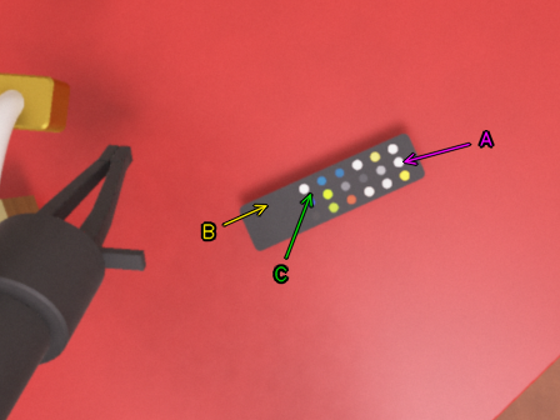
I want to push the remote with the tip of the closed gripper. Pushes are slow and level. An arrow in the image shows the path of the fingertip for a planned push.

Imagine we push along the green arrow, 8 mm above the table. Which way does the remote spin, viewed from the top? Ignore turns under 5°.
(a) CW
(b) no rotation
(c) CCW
a
